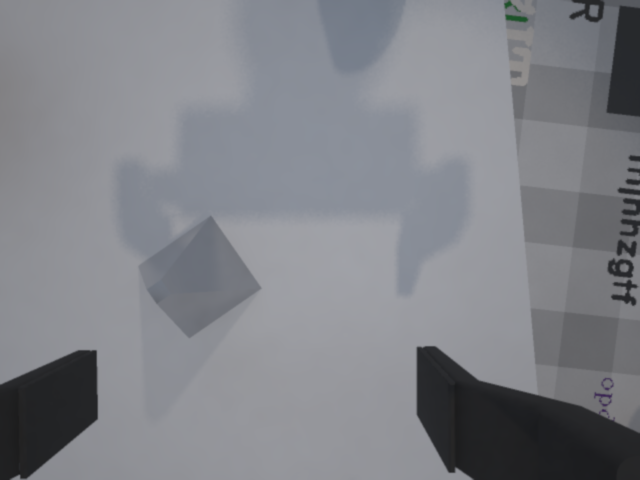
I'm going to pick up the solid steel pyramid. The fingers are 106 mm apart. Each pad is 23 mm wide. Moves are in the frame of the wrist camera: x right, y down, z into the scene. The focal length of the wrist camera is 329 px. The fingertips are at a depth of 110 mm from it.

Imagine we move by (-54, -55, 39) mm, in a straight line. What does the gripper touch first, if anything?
Nothing

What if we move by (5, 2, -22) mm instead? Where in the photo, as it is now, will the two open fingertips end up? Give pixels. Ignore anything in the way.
(59, 427) and (459, 422)

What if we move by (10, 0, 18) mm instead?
(157, 363) and (429, 360)
